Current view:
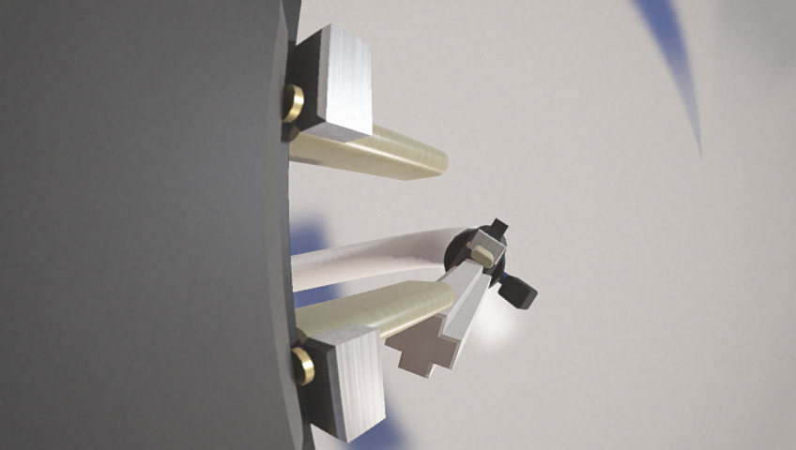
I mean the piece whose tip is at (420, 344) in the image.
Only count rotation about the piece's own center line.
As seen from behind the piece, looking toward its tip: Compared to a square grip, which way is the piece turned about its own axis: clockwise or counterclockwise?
Clockwise
